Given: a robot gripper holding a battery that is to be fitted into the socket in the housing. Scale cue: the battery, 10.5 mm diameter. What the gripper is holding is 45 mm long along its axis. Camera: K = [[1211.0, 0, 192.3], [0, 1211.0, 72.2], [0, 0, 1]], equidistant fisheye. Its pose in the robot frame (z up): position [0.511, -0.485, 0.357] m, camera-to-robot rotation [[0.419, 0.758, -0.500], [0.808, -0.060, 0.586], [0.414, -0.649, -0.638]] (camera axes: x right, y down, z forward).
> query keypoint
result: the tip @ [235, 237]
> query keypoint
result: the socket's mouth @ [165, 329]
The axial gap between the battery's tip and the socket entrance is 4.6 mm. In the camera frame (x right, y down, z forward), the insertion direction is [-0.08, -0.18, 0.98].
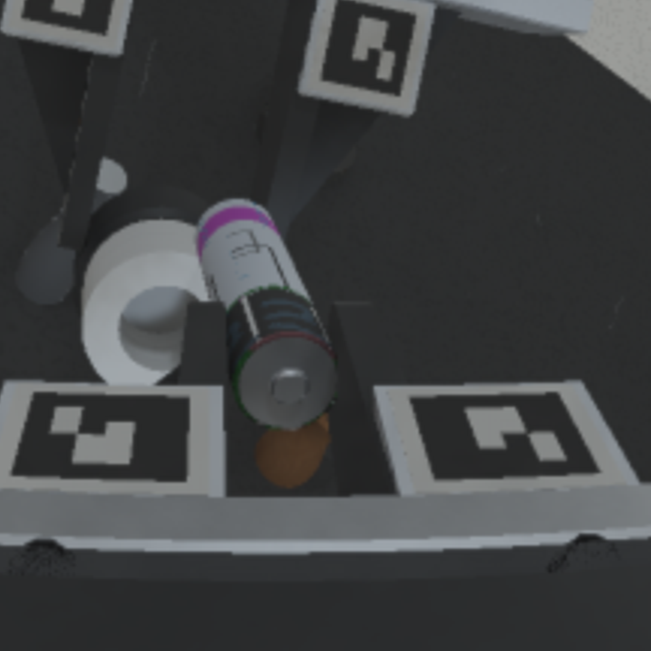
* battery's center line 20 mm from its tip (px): [255, 292]
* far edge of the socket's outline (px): [175, 370]
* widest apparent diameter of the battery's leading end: 78 px
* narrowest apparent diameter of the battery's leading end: 73 px
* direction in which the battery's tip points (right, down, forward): [-0.08, -0.19, 0.98]
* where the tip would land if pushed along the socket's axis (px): [231, 226]
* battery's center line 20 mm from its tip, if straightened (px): [254, 291]
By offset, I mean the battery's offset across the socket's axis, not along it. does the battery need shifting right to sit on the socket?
no
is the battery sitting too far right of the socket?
yes
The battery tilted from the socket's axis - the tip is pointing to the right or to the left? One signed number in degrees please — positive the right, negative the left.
0
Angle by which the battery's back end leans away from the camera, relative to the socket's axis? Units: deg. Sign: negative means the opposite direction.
1
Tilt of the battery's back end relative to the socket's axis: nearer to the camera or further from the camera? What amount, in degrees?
1° further
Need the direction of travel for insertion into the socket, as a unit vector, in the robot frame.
[-0.66, 0.52, -0.54]
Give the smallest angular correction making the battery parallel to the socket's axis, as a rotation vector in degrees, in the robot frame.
[0, 0, 0]
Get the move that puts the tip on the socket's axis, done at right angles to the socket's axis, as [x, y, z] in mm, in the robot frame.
[6.2, -6.9, -14.2]
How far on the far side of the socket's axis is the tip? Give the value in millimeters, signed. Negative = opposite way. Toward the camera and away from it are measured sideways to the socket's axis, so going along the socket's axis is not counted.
-12.1
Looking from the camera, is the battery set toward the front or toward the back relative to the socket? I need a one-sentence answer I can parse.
It is set toward the front.
